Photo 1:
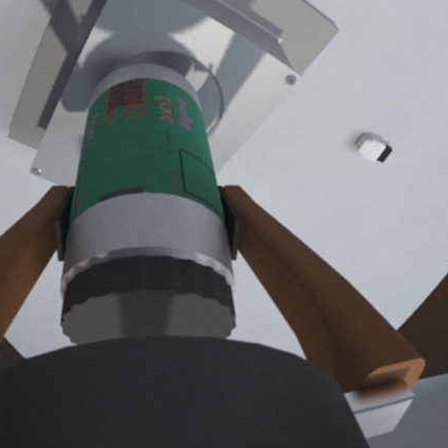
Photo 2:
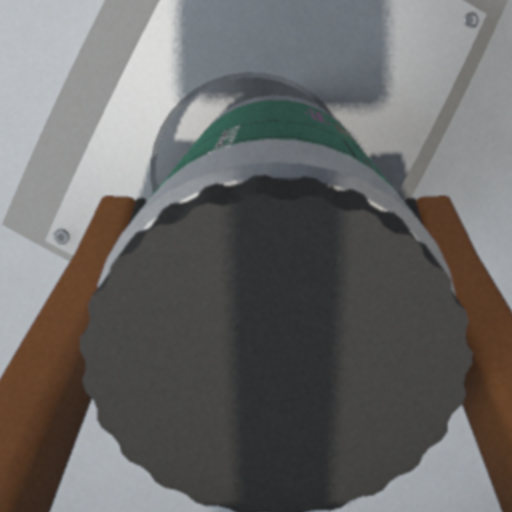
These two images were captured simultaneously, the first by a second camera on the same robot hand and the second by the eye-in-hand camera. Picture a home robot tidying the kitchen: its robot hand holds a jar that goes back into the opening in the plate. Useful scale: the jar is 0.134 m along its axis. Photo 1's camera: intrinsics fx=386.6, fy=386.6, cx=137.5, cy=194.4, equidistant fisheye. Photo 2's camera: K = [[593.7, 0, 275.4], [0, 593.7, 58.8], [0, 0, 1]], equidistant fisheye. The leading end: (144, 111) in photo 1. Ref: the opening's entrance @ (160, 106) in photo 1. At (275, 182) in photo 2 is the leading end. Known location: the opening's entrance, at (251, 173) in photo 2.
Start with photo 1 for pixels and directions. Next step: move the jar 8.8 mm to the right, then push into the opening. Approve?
Not yet. Tilt the jar's back end 5.2° to the left, pivoting on its leading end. Then make that move, and guide it straight in.
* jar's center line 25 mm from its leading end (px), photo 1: (145, 137)
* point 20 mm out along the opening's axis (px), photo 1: (158, 125)
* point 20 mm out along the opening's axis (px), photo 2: (253, 185)
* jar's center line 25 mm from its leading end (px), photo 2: (275, 199)
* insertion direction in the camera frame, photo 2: [-0.09, -0.03, 1.00]
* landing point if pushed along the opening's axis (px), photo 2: (273, 176)
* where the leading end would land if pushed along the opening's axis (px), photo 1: (145, 103)
